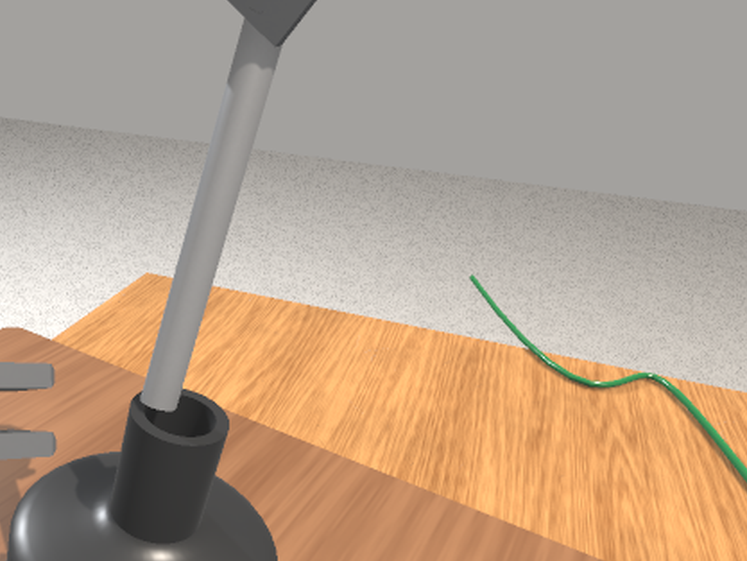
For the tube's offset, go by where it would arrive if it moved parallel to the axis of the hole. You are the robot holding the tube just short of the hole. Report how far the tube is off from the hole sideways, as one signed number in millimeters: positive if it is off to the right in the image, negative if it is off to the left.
-5.7 mm
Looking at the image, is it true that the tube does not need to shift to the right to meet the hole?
No
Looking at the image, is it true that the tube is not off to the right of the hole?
Yes
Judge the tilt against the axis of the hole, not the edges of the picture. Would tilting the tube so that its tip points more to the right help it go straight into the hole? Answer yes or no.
yes
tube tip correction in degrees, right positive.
2
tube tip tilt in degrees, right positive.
-2
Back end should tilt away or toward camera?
toward
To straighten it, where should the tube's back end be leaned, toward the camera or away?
It should be leaned toward the camera.
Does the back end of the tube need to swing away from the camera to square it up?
No
